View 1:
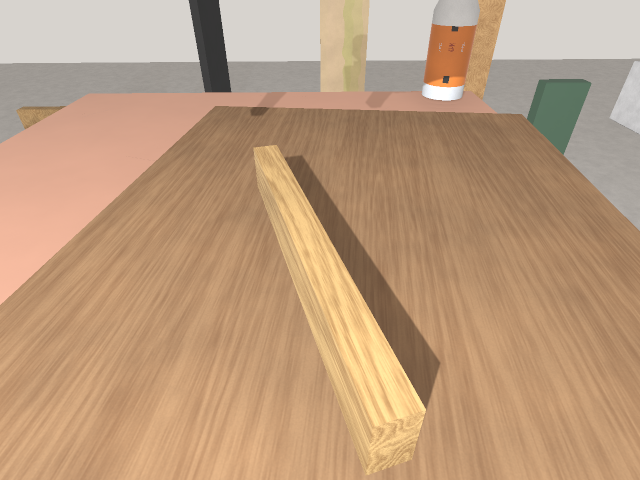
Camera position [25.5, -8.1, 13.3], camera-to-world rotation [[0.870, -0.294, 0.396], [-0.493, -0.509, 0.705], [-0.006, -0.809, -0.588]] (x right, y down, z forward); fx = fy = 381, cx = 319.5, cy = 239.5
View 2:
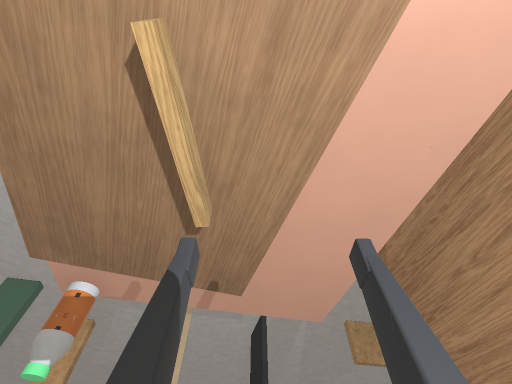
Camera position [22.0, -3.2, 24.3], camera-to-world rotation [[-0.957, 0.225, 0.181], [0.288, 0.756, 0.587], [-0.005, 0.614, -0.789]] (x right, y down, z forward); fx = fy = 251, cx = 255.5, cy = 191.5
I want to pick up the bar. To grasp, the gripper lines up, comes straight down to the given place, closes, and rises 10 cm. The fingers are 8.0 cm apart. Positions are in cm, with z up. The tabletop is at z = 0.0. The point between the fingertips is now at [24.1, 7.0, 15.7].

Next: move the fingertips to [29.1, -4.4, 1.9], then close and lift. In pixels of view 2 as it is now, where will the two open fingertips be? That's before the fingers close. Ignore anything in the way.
[103, 12] and [213, 13]

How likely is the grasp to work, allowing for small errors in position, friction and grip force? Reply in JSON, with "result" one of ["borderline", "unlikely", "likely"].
{"result": "borderline"}

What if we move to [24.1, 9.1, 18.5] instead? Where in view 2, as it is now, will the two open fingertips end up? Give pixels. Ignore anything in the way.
[206, 320] and [371, 321]

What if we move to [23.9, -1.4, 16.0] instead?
[89, 88] and [340, 90]

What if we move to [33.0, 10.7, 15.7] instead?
[100, 306] and [218, 307]

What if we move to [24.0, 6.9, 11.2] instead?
[211, 192] and [331, 193]
